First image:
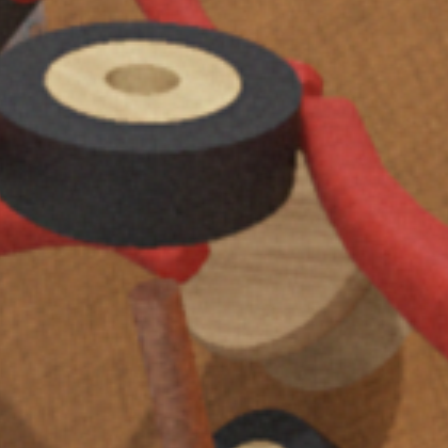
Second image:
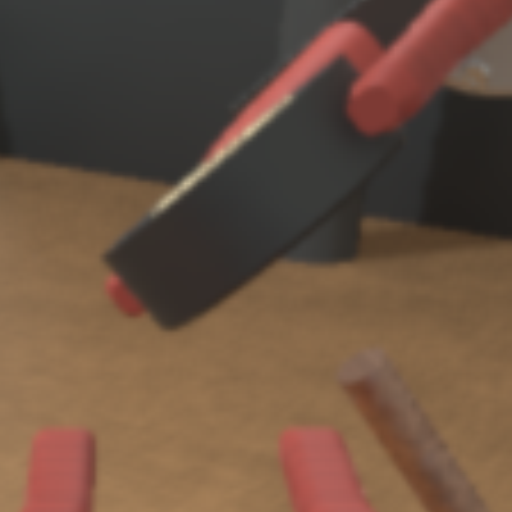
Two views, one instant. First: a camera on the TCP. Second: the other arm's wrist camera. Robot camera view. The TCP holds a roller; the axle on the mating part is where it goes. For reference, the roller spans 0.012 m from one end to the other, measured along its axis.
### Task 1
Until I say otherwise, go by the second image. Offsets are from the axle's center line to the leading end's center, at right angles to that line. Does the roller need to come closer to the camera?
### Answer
Yes.
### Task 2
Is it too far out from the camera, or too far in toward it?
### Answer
Too far out from the camera, 4.7 mm.
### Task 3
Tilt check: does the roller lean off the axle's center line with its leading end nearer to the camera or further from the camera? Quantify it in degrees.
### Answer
nearer, 13.8°
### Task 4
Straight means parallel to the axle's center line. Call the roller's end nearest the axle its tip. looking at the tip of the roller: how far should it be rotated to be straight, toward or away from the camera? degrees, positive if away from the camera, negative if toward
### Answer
+13.8°
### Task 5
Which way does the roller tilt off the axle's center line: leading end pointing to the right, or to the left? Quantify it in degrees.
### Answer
right, 5.9°
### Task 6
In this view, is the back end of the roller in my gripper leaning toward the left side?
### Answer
Yes
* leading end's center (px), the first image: (140, 171)
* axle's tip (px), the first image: (153, 290)
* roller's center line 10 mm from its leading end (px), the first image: (142, 94)
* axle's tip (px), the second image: (360, 365)
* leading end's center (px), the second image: (284, 234)
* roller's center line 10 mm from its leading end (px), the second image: (229, 169)
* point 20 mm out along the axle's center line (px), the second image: (271, 233)
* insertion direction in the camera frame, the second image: [0.57, 0.74, 0.35]
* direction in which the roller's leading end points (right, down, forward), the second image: [0.65, 0.75, 0.11]
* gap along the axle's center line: 17.3 mm
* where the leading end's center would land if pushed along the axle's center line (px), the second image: (358, 346)
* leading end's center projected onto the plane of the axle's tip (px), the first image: (168, 303)
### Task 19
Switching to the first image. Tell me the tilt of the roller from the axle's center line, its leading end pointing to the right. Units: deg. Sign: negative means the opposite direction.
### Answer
-12.0
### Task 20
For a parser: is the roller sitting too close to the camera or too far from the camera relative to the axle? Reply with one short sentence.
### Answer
It is too close to the camera.
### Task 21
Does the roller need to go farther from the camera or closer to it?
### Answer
Farther from the camera, by 4.6 mm.
